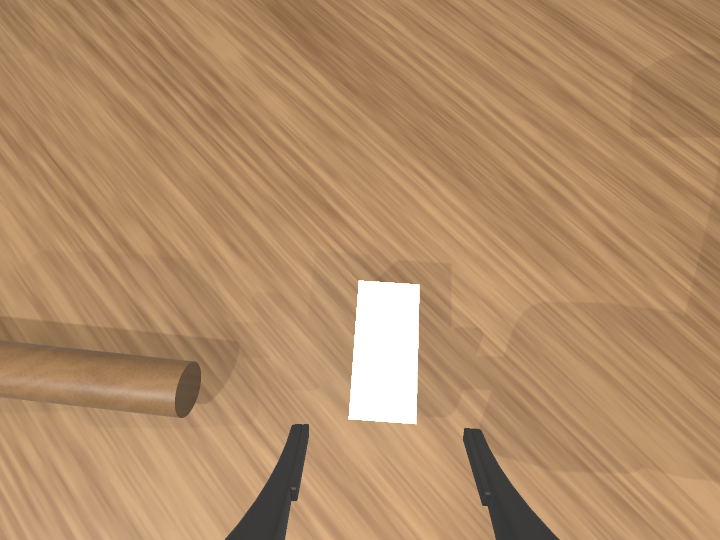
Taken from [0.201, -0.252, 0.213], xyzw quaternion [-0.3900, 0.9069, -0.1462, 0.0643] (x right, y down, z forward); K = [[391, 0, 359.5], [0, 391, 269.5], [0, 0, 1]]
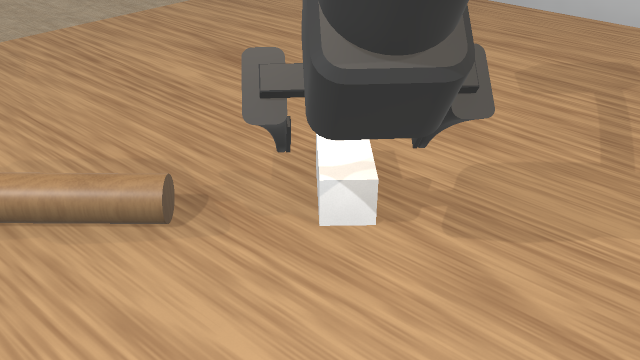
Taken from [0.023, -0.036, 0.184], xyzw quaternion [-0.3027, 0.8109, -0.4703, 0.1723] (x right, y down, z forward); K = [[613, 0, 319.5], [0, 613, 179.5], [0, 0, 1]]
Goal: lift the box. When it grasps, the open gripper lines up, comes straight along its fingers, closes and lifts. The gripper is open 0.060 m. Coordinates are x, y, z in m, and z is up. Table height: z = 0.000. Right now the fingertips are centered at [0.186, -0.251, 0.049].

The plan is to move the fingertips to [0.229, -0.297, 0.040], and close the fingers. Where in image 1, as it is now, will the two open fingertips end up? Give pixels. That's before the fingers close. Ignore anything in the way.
[326, 282] and [456, 284]

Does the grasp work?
No

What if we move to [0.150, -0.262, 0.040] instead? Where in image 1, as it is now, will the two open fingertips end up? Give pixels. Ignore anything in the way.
[393, 476] and [544, 480]

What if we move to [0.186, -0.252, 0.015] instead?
[320, 421] and [447, 425]

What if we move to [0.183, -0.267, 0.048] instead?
[345, 405] and [496, 409]

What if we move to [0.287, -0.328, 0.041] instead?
[295, 161] and [412, 164]

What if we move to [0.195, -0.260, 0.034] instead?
[316, 394] and [453, 397]

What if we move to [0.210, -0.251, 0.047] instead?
[272, 383] and [418, 387]

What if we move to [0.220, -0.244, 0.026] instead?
[255, 379] and [385, 382]
